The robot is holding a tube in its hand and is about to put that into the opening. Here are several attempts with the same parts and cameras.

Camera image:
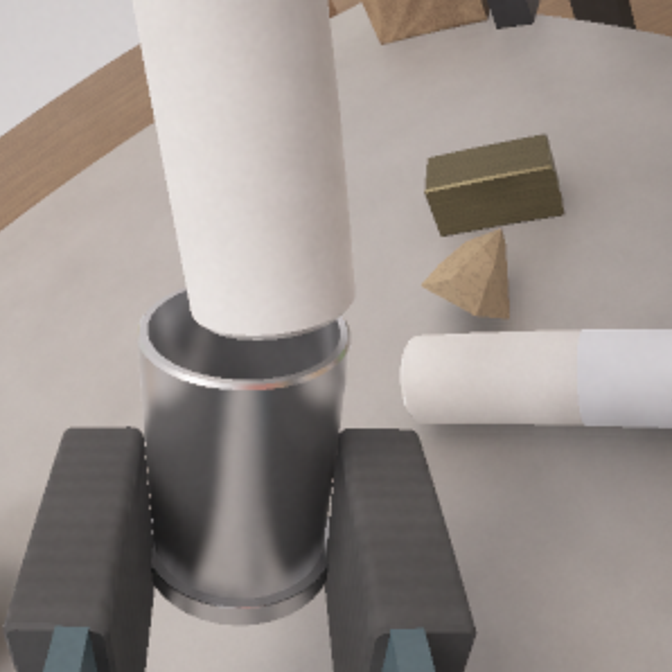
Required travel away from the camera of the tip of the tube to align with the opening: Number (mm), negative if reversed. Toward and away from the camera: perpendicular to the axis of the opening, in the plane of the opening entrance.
-1.8
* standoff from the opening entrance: 1.6 mm

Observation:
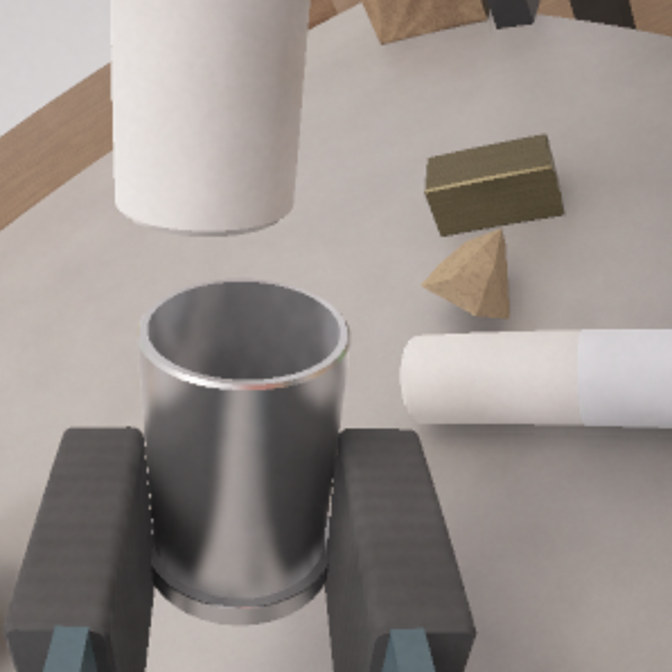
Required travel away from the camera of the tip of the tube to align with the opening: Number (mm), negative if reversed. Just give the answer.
-1.9
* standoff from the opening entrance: 13.5 mm

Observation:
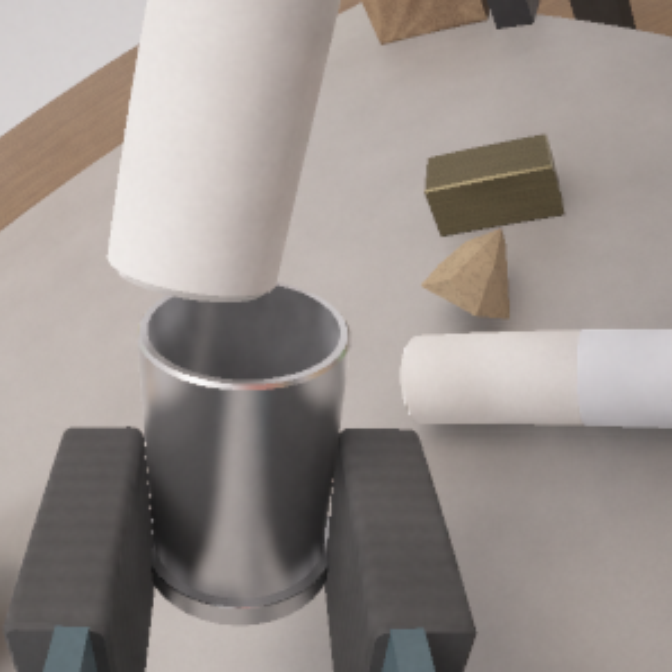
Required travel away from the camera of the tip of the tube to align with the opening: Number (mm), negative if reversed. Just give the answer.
-1.0
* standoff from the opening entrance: 5.8 mm

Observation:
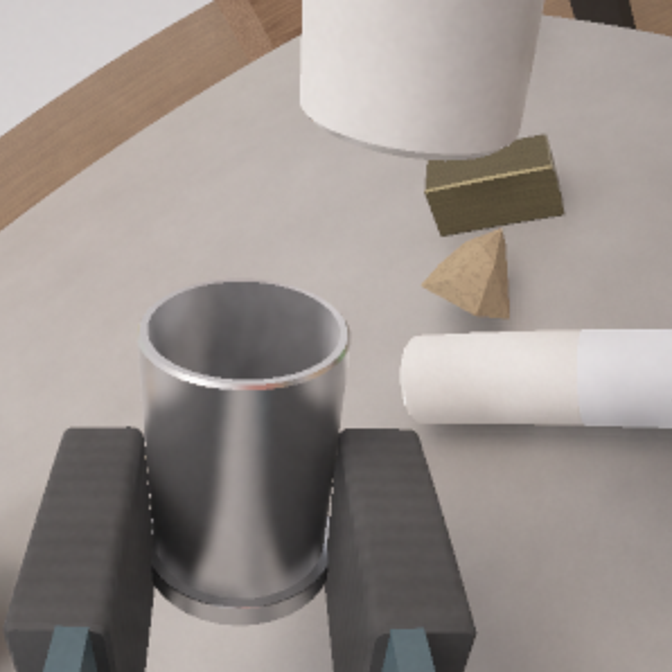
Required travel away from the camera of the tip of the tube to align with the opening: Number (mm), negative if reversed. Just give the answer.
8.7
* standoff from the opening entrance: 27.4 mm

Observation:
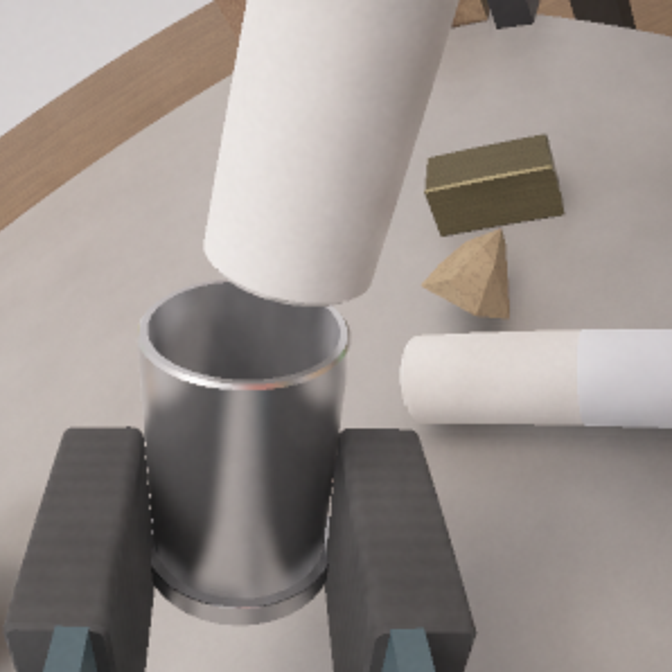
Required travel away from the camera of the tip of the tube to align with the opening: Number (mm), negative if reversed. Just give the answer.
-1.4
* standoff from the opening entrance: 7.1 mm

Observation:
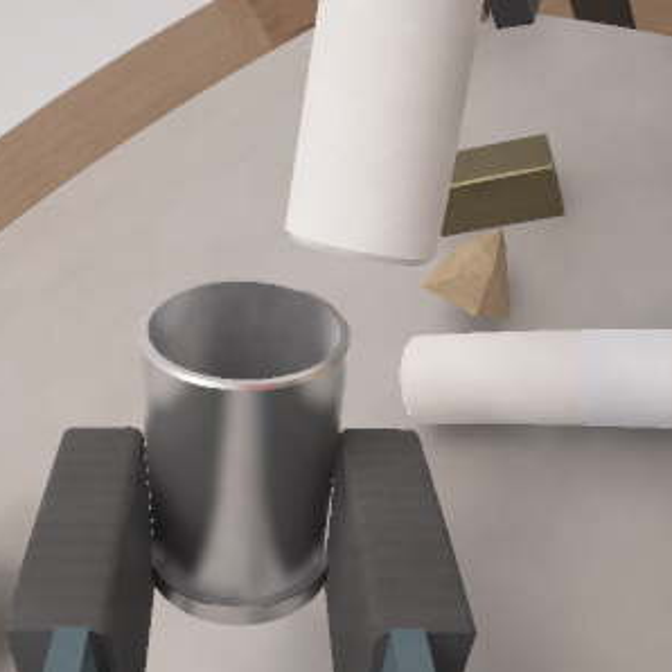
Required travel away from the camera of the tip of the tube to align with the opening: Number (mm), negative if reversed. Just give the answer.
-12.2
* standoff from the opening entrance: 5.1 mm

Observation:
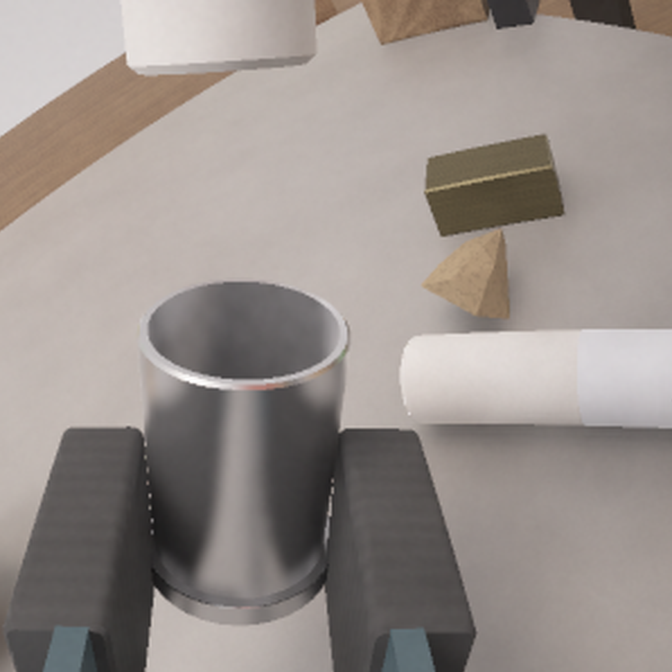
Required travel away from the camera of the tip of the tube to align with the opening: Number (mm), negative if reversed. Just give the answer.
-3.8
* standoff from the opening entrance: 28.4 mm

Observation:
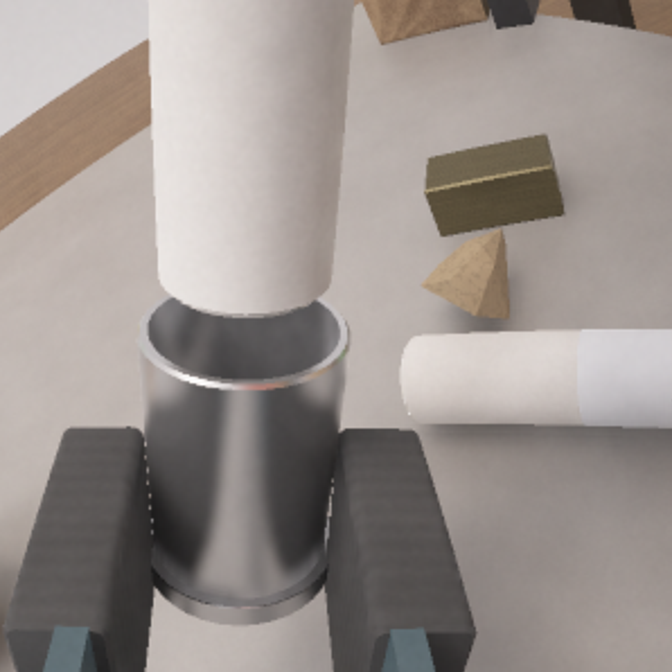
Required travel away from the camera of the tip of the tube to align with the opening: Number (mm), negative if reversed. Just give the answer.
0.0
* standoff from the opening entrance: 5.8 mm
